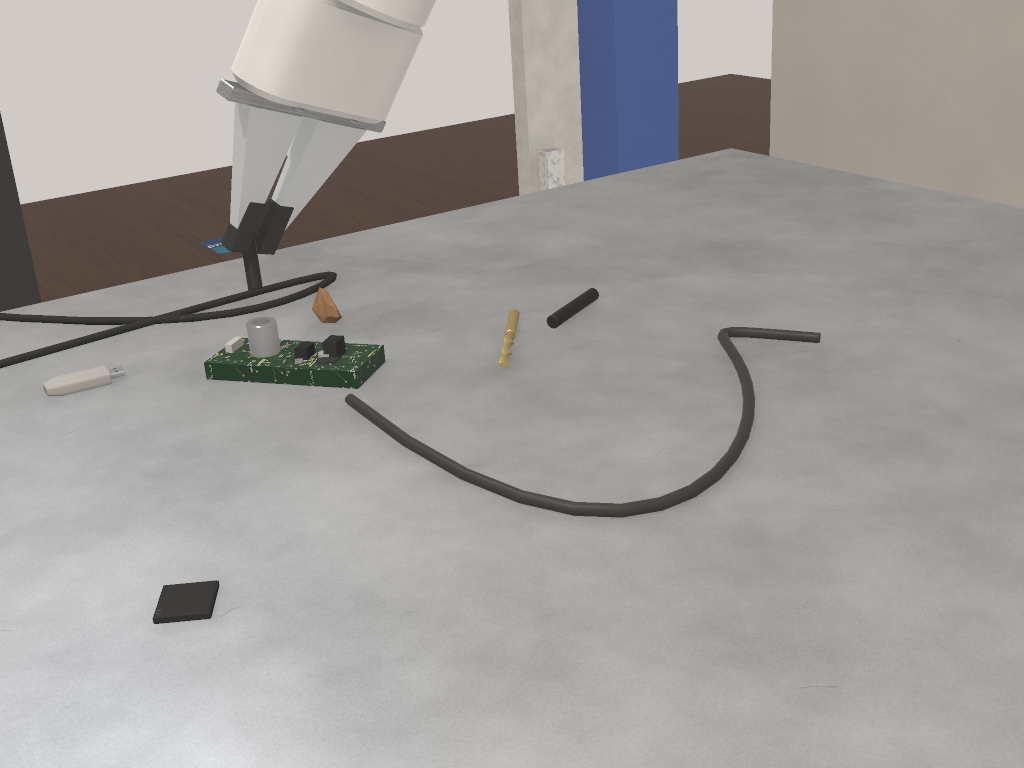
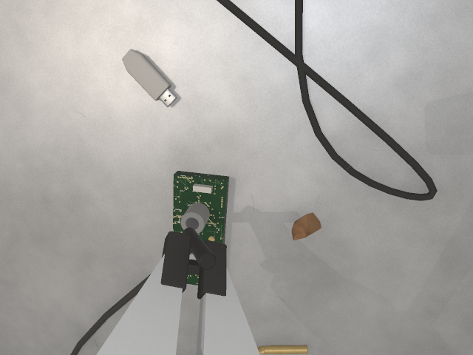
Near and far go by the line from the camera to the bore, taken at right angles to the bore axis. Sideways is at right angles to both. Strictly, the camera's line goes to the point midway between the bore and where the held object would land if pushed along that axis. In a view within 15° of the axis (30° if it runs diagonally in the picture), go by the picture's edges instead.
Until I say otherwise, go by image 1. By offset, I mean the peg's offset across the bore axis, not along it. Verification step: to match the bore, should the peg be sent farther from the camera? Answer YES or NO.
NO

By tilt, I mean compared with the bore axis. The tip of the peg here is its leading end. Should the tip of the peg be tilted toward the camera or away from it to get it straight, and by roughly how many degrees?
Away from the camera, 28°

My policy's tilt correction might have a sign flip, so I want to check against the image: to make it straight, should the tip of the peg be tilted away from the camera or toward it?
The tip should be tilted away from the camera.
